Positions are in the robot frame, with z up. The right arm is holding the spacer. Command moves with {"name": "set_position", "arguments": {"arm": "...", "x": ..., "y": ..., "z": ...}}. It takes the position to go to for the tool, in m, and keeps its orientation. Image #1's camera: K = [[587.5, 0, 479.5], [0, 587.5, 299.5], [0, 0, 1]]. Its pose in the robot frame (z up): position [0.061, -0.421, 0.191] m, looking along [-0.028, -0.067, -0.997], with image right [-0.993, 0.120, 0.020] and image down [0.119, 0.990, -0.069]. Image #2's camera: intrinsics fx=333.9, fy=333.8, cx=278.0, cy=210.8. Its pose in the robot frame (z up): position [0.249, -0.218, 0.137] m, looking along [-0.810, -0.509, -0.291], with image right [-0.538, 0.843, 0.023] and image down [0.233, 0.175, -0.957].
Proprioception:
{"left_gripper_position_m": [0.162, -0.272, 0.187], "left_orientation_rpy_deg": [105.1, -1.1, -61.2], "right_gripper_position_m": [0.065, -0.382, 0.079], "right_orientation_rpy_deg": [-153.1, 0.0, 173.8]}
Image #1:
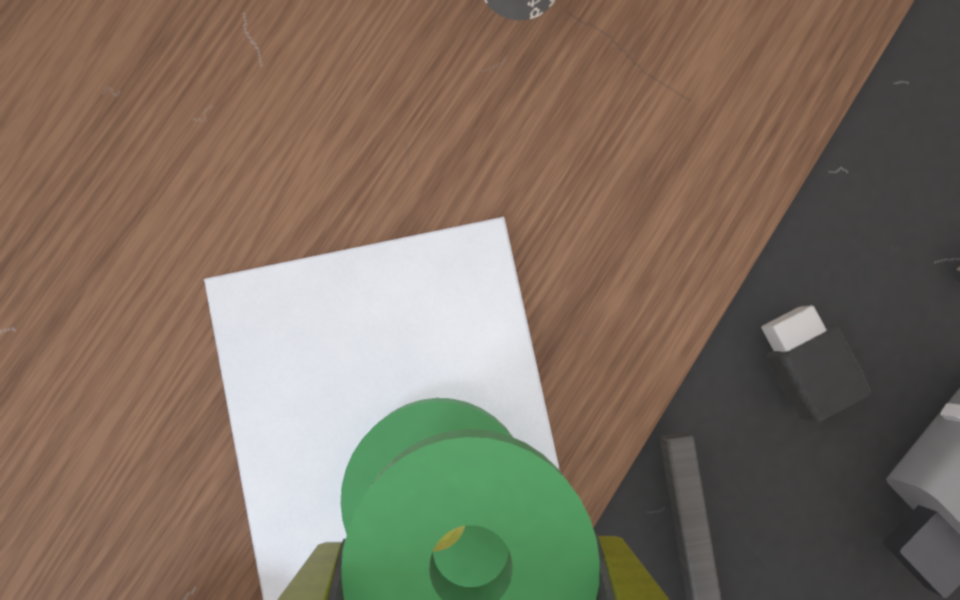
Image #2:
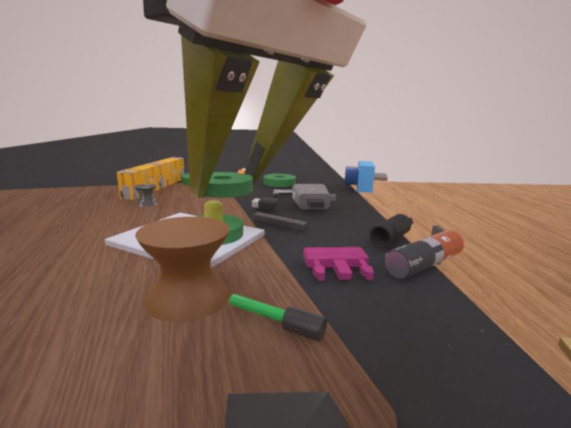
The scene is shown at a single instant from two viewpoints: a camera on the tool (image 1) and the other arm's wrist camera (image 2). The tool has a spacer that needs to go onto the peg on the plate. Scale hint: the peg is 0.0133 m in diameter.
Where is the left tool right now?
[0.162, -0.272, 0.187]

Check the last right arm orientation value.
[-153.1, 0.0, 173.8]

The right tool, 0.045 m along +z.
{"name": "set_position", "arguments": {"arm": "right", "x": 0.065, "y": -0.382, "z": 0.124}}
